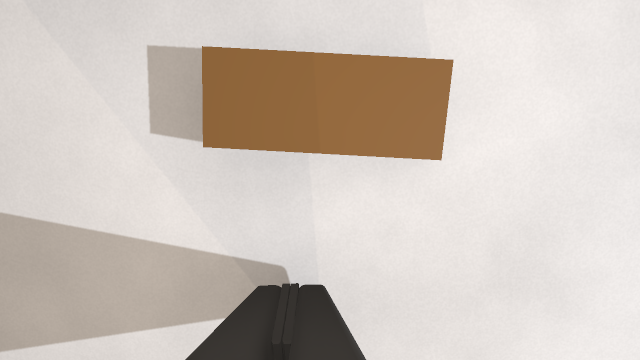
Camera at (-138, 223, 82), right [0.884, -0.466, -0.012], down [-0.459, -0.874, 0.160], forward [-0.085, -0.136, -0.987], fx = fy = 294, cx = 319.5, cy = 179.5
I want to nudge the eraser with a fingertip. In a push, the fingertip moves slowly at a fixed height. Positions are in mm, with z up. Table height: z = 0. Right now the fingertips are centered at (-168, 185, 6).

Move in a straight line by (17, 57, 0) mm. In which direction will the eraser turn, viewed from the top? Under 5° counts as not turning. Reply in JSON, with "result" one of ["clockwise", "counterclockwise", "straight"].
{"result": "clockwise"}

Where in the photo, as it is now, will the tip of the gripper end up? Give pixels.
(245, 89)

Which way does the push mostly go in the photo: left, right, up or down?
up

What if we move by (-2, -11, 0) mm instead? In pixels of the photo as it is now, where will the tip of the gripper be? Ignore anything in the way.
(304, 336)

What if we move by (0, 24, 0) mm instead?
(250, 230)
